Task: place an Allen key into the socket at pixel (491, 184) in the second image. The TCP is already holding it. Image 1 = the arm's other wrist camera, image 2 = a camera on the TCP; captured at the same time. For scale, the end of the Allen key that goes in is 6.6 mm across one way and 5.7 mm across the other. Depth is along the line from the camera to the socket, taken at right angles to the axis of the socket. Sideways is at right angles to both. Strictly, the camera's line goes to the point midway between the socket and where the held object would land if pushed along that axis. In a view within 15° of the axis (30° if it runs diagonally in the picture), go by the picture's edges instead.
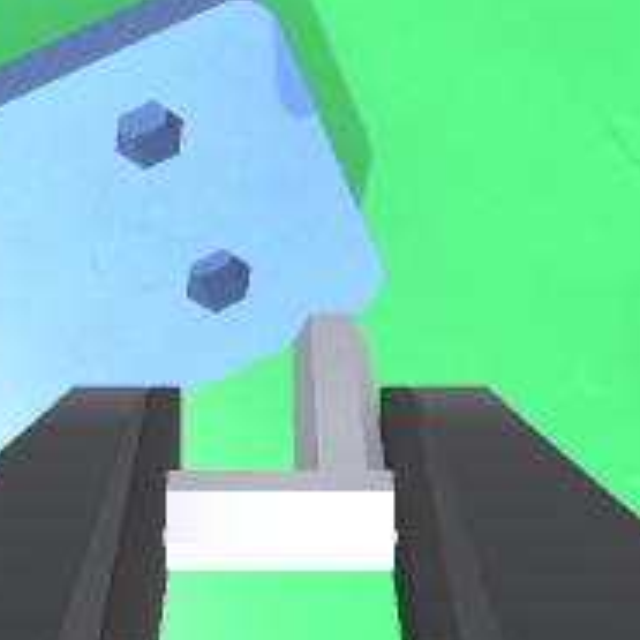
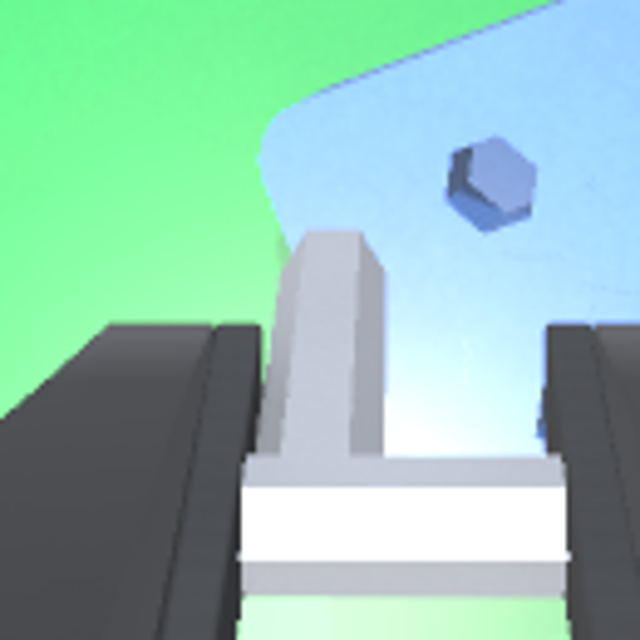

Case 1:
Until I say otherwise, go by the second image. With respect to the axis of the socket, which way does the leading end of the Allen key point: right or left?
left
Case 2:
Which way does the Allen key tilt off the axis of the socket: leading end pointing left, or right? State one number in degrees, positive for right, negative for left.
-13.0
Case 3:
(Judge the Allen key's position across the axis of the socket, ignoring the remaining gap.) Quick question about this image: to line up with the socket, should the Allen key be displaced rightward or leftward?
It should be displaced rightward.
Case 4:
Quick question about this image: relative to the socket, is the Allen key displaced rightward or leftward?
It's displaced leftward.
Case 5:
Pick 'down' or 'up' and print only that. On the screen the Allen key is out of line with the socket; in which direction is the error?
down
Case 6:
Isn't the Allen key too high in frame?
No
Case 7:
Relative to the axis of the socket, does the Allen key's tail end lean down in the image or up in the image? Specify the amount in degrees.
8.6° down
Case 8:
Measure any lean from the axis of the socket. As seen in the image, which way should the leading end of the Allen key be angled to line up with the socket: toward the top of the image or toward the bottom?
bottom
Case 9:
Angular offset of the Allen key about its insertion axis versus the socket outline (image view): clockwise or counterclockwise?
clockwise
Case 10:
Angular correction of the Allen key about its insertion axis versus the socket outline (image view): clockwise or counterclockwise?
counterclockwise
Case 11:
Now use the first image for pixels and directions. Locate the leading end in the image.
(329, 342)
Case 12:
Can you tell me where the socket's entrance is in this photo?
(218, 281)
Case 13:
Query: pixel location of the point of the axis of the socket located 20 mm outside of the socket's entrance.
(264, 385)
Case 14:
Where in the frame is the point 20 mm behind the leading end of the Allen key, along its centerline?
(336, 436)
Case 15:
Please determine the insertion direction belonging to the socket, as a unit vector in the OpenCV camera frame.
[-0.23, -0.35, 0.91]
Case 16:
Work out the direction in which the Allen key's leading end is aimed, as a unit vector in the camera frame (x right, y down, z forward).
[0.00, -0.22, 0.98]
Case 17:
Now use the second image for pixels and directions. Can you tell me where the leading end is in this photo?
(333, 272)
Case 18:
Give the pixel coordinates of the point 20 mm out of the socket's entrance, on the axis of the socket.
(426, 242)
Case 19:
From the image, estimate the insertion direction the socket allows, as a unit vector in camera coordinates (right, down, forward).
[0.23, -0.07, 0.97]
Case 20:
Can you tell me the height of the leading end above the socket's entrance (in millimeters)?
18
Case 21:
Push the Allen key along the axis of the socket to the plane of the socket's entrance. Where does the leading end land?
(402, 216)
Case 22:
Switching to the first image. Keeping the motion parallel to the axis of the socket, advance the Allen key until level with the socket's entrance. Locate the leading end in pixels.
(281, 251)
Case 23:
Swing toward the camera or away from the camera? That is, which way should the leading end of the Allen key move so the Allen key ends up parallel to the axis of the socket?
toward
